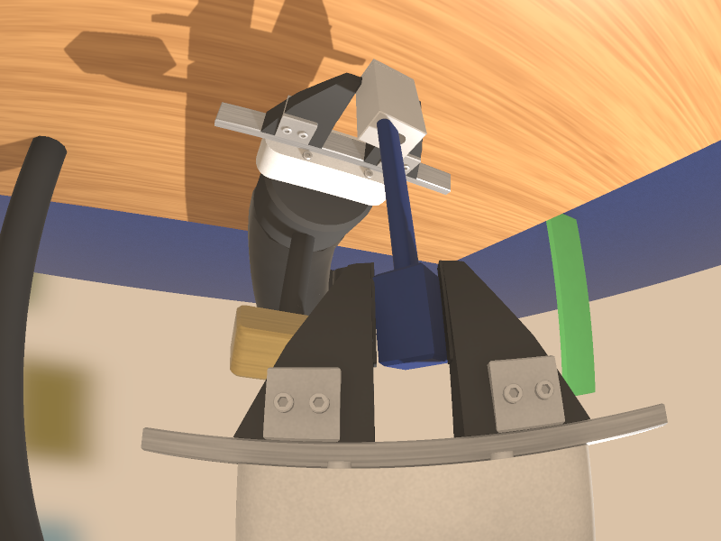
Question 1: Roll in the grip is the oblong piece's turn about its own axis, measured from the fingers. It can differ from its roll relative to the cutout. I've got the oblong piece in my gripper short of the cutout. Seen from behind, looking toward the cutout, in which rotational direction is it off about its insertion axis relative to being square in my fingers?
Counter-clockwise
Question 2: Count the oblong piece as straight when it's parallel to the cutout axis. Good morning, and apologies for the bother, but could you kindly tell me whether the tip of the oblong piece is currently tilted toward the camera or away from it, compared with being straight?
Toward
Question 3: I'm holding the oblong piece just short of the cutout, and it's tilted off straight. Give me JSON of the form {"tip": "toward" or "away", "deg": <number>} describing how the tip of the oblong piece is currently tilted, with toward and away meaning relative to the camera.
{"tip": "toward", "deg": 8}
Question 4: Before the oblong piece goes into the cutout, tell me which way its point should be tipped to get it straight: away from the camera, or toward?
Away
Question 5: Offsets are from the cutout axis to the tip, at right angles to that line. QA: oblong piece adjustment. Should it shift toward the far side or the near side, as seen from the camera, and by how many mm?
Far side, 7 mm
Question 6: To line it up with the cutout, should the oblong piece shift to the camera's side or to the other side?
the other side
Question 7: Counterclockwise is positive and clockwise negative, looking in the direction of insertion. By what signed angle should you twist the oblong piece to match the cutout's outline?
+29°
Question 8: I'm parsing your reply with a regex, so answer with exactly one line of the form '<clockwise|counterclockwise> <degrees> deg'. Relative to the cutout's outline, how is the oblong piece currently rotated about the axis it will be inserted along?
clockwise 29 deg
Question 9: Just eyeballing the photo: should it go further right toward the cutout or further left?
It should go further right.
